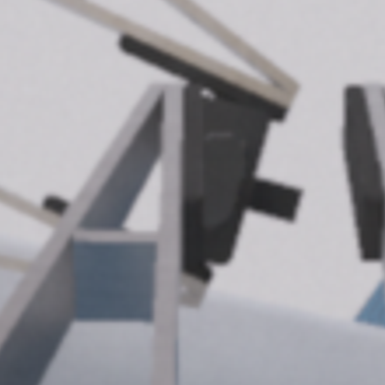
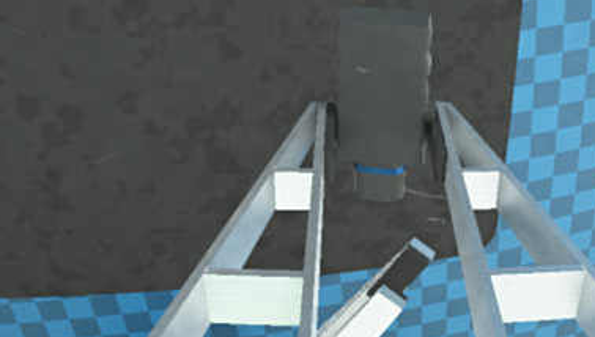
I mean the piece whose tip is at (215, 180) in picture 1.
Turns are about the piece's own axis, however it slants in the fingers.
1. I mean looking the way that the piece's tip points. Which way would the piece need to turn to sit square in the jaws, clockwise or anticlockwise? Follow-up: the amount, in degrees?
9 degrees anticlockwise

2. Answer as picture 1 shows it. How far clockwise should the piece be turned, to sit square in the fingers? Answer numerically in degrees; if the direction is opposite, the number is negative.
9

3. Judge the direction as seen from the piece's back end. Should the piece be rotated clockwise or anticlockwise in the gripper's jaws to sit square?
Anticlockwise

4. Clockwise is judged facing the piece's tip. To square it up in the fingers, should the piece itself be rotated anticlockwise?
No
